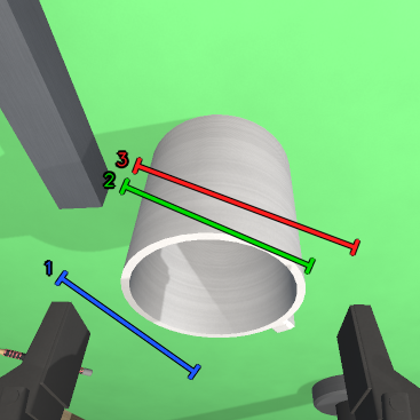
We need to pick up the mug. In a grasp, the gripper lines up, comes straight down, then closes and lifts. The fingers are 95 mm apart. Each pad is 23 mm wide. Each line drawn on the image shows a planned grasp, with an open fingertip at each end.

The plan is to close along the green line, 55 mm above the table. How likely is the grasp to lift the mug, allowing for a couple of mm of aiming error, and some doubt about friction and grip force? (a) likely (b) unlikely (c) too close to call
a
